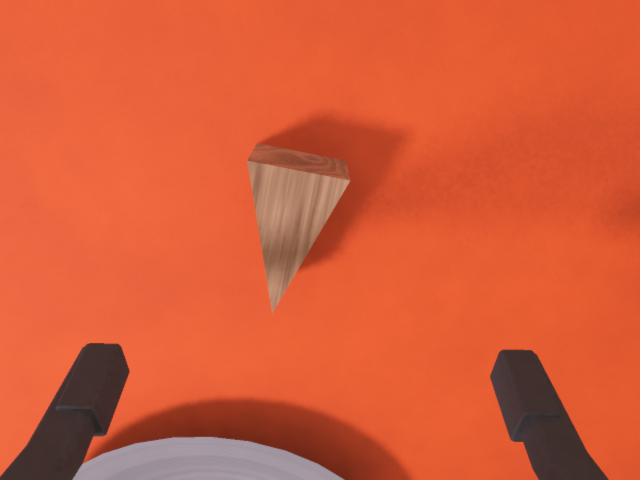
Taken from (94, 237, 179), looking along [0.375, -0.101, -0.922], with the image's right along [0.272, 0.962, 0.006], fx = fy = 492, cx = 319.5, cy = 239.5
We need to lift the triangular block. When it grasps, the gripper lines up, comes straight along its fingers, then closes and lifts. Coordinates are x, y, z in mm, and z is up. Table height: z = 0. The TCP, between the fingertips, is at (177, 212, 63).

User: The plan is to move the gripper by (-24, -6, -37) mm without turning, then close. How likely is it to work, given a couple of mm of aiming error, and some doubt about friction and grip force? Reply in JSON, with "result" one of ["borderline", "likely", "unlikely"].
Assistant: {"result": "borderline"}
